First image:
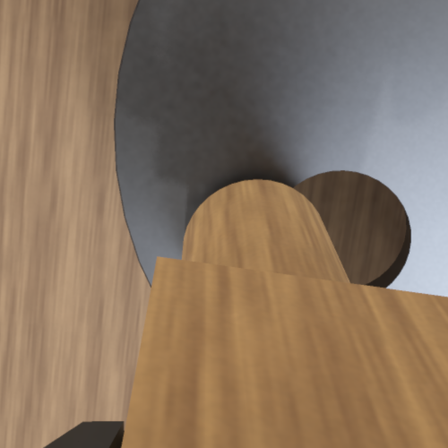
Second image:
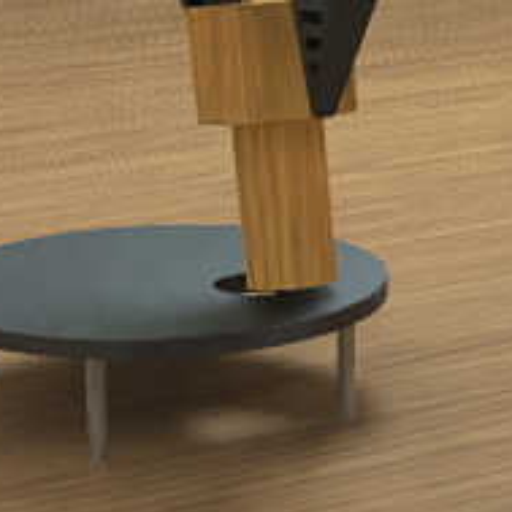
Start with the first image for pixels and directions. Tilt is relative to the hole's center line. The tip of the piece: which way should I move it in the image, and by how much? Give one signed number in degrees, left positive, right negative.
-7°

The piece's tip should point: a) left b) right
b

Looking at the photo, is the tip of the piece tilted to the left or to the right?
To the left.

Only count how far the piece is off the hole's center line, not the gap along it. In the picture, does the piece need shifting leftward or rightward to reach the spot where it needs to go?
It needs shifting rightward.

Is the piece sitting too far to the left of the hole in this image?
Yes

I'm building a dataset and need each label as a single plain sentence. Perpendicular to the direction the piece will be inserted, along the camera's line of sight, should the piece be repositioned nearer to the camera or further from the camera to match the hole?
It should be repositioned nearer to the camera.
